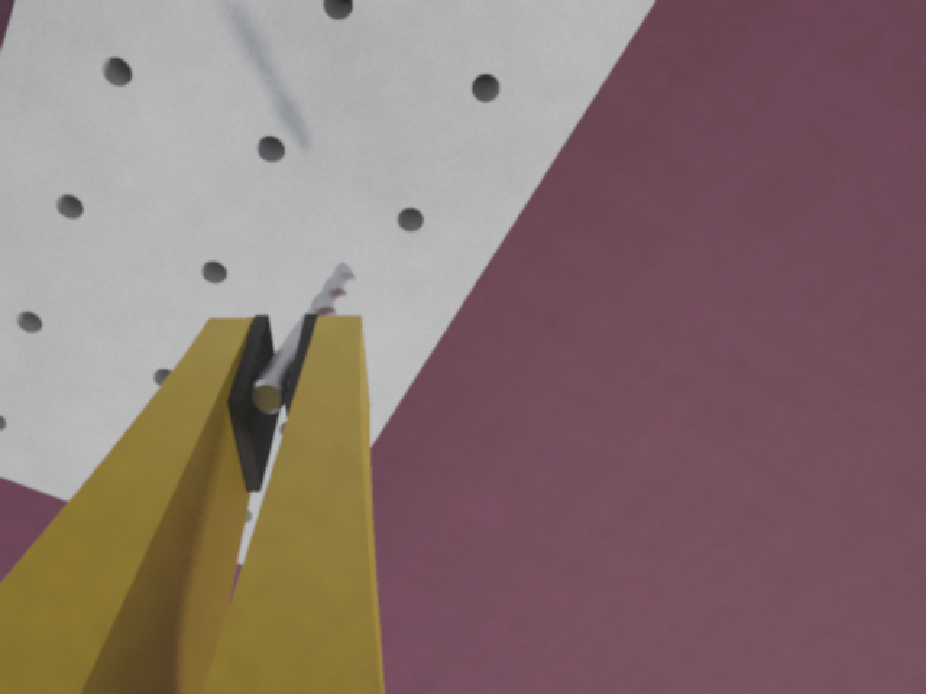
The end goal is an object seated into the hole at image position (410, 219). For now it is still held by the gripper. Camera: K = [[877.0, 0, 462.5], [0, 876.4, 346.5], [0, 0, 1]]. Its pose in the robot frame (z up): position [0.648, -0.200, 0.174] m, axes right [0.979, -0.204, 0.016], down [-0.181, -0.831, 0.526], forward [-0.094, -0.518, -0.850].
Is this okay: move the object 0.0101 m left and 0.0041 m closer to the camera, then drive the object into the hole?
Not yet. That move goes the wrong way. Tilt the object's back end 5° right and 12° farther from the camera, pivoting on its leading end. Shift the object 0.0101 m right and 0.0041 m closer to the camera. Then push it straight in.
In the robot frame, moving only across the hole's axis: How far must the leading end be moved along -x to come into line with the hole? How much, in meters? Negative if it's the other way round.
-0.0109
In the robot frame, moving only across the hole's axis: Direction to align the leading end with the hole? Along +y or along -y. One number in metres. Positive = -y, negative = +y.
0.0000
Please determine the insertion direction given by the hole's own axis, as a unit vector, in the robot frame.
[0.00, 0.00, -1.00]
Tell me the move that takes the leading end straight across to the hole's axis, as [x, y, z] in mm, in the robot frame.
[10.9, 0.0, 0.0]
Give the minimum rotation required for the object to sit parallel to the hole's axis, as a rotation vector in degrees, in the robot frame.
[13, 0, 0]
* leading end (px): [347, 272]
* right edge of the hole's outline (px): [423, 222]
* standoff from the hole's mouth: 0.0178 m
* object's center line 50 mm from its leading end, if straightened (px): [309, 448]
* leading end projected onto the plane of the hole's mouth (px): [355, 230]
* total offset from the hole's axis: 0.0109 m
